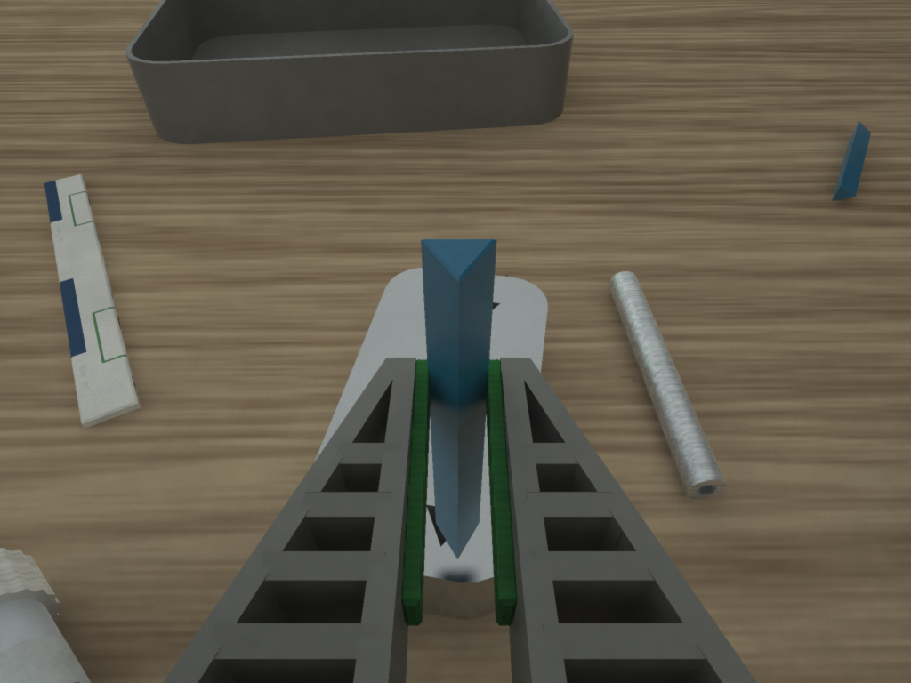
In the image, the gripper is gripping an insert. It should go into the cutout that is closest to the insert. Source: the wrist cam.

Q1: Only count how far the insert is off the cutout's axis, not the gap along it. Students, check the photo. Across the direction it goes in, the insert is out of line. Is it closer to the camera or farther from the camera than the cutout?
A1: Closer

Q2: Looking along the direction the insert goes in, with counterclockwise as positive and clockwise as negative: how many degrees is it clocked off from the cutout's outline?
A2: 10°

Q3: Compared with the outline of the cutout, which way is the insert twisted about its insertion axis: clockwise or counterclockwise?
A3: It's twisted counterclockwise.

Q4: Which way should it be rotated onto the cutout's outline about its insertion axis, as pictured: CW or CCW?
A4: CW

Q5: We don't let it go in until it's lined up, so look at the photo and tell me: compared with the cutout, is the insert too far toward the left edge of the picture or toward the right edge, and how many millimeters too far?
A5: Toward the right edge, 2.2 mm

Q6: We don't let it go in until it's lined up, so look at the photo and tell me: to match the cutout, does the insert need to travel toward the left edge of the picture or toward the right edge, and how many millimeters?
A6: Toward the left edge, 2.2 mm
